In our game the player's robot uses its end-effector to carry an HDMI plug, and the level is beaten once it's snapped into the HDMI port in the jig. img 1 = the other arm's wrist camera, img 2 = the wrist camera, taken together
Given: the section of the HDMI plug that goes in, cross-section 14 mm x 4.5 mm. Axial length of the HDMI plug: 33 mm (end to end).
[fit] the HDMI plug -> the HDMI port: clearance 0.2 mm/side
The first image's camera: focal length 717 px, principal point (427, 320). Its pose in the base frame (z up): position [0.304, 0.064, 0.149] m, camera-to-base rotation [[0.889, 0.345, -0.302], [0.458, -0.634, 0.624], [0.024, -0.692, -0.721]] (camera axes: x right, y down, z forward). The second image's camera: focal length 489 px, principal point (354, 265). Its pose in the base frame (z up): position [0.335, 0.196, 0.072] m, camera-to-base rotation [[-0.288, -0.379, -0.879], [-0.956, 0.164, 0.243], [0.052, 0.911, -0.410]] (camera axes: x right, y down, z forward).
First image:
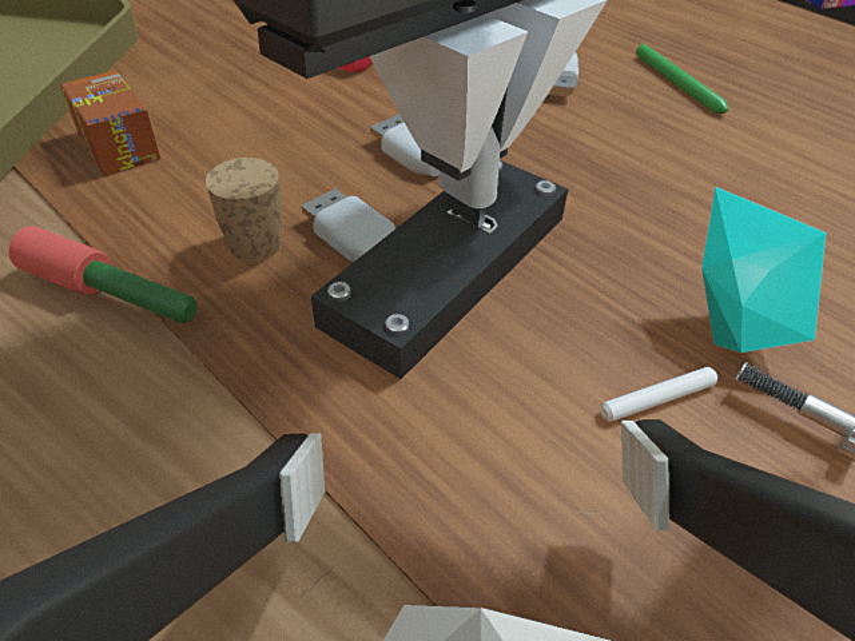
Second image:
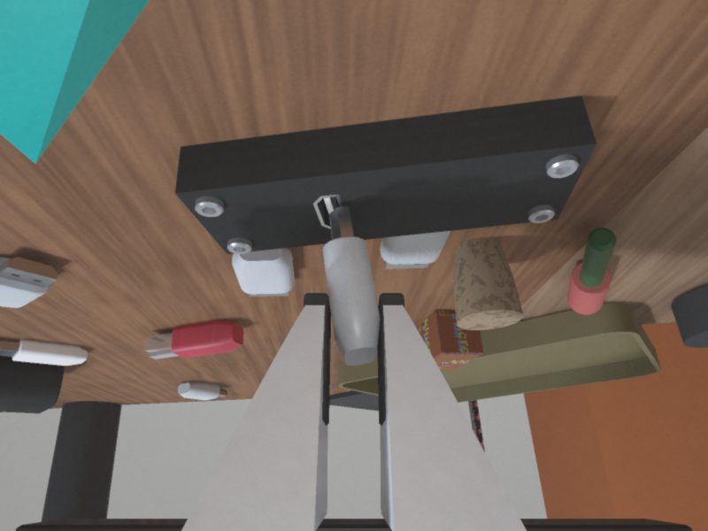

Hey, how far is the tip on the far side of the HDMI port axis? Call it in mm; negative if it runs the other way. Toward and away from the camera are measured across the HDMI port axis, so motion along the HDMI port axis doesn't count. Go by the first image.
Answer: -1
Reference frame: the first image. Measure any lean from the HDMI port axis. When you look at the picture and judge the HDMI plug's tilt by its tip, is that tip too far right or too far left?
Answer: The tip is too far right.
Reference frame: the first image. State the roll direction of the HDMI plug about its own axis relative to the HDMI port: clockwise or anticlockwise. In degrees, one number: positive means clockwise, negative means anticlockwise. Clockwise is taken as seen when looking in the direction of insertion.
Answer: 7
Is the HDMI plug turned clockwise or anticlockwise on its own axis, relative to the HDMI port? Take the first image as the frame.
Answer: clockwise
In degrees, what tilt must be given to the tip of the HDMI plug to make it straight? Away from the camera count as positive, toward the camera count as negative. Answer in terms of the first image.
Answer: -6°
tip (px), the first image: (466, 213)
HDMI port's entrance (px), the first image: (474, 217)
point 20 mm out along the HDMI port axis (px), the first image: (479, 161)
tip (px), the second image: (339, 222)
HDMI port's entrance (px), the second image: (330, 213)
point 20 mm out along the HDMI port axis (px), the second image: (333, 291)
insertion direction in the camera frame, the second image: [-0.05, -0.91, 0.41]
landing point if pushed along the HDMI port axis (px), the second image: (339, 216)
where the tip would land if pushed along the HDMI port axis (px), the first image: (466, 217)
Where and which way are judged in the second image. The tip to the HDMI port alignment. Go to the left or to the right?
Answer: left
